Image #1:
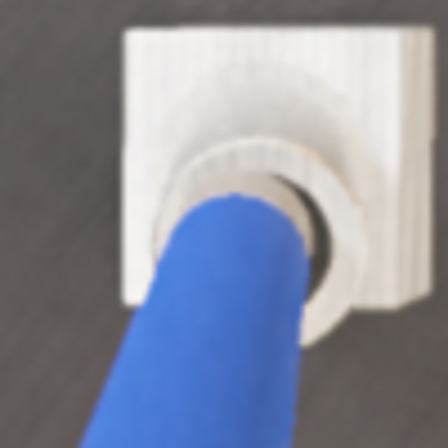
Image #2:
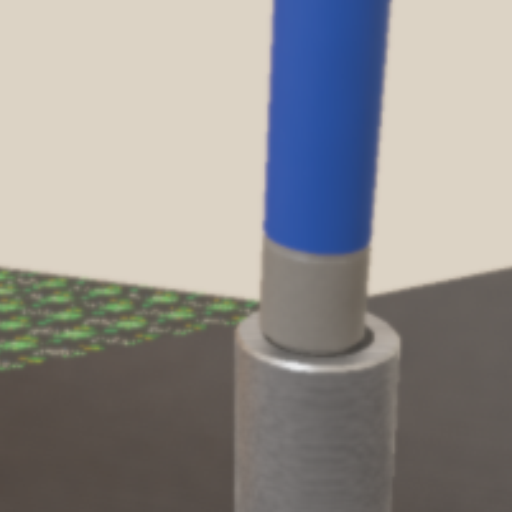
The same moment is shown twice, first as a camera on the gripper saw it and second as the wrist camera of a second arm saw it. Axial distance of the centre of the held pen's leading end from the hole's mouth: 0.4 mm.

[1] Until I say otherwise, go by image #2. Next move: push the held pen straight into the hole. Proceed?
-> Not yet. Swing the held pen's back end 2.0° to the left, pivoting on its leading end. Move the held pen 1 mm to the right and 1 mm further from the camera. Then push it straight in.

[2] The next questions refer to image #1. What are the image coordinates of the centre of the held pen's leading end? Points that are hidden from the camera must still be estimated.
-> [242, 236]

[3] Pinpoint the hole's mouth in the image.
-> [258, 247]

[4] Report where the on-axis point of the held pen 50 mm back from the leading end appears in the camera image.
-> [201, 401]

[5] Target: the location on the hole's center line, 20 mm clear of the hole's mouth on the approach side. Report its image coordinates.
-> [256, 294]

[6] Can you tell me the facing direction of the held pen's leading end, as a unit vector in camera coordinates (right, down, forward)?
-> [0.05, -0.03, 1.00]

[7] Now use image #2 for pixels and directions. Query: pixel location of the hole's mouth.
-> [318, 333]

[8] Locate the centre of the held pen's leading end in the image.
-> [311, 335]

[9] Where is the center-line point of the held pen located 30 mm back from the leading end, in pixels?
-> [329, 54]

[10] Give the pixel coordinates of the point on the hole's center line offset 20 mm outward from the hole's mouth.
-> [323, 151]

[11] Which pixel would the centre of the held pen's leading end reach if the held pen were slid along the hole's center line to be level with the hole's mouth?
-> [311, 338]

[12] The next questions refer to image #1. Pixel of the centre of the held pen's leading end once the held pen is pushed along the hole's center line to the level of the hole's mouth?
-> [242, 235]

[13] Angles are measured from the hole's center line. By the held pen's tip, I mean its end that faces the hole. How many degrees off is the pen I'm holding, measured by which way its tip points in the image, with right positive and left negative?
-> 2.0°

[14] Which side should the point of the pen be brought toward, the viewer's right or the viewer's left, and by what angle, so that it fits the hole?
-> The viewer's left, 2.0°
